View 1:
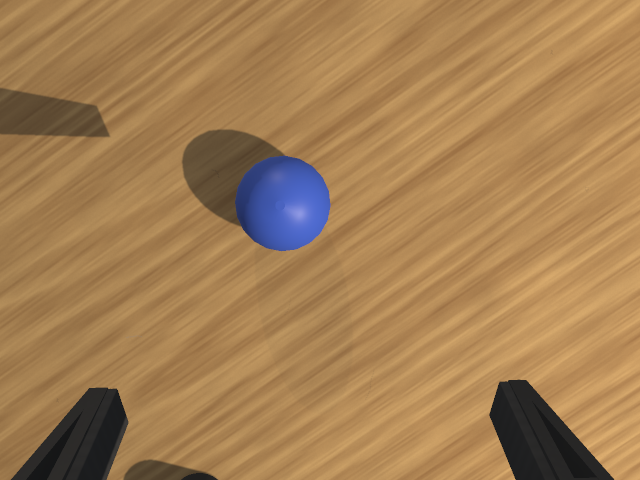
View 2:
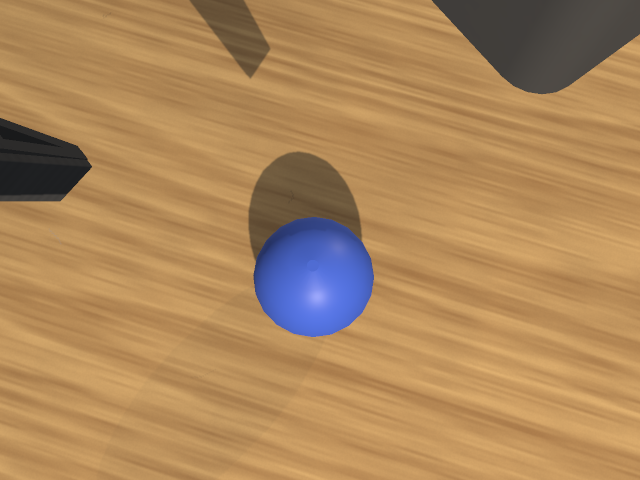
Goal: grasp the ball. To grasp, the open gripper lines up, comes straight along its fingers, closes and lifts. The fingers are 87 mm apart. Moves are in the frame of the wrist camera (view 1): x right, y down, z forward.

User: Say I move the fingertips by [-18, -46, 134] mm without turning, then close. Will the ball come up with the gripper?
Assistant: Yes

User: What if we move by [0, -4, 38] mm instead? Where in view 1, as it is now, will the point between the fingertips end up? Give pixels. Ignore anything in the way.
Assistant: [313, 346]

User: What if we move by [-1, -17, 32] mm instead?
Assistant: [309, 309]
